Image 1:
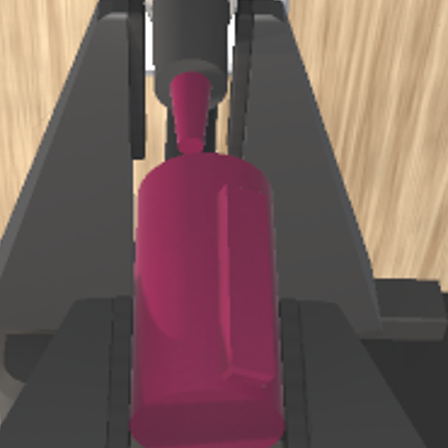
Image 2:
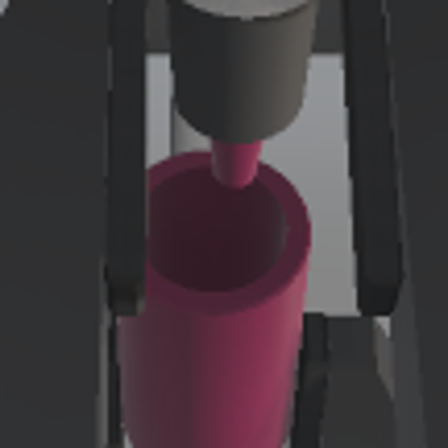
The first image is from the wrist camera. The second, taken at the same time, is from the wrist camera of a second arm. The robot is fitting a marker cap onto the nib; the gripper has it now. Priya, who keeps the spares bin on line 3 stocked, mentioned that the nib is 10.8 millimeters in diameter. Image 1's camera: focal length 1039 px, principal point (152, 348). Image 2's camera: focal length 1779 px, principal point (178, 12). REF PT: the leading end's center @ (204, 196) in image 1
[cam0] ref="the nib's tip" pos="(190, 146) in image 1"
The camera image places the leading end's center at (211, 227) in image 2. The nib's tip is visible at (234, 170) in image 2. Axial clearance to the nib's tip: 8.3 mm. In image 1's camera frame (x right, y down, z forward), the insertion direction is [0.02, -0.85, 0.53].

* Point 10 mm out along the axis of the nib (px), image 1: (190, 208)
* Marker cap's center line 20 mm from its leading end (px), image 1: (205, 335)
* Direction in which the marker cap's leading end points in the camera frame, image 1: [0.02, -0.85, 0.53]
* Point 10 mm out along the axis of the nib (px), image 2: (231, 240)
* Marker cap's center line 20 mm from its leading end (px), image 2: (208, 348)
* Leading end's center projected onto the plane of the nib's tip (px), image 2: (213, 170)
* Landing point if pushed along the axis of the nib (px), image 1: (204, 146)
